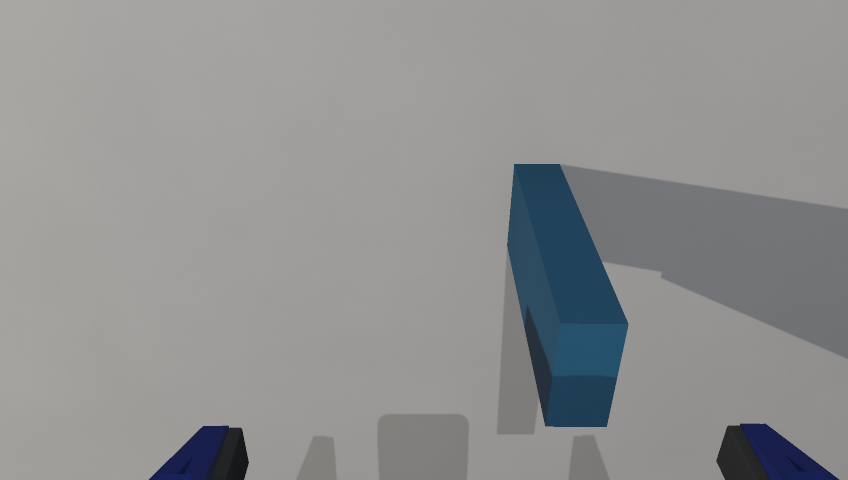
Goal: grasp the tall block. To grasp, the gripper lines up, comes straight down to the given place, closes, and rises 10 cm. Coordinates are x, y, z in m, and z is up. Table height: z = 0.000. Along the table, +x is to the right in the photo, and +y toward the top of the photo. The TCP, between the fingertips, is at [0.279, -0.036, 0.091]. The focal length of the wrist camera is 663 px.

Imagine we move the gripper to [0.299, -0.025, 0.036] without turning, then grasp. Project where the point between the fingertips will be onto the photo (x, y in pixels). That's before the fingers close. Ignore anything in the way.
[548, 231]

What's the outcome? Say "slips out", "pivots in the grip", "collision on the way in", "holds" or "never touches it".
holds

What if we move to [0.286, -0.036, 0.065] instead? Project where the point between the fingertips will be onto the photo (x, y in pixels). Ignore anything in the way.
[507, 345]

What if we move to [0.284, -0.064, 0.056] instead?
[487, 412]

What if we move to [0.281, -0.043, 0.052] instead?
[475, 332]
